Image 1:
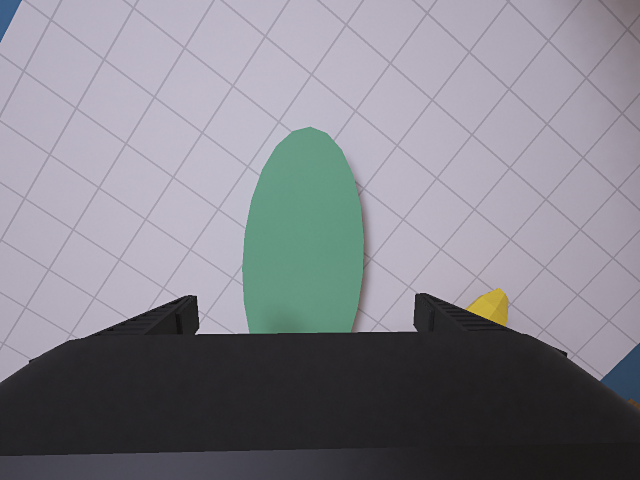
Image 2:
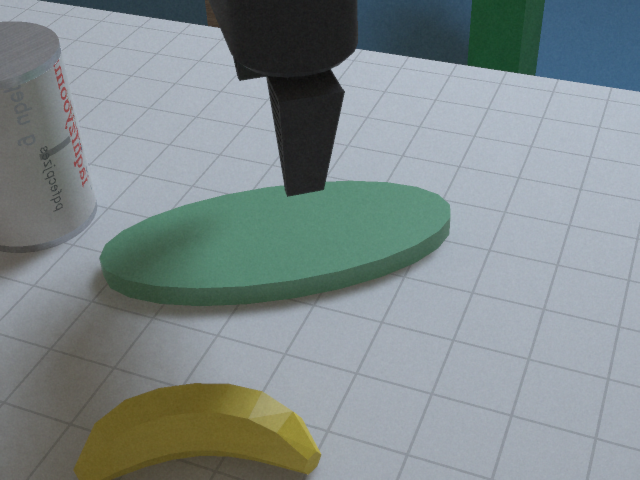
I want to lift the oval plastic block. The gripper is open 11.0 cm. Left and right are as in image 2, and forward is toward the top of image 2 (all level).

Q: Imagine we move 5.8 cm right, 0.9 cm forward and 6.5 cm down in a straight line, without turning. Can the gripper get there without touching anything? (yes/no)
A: yes
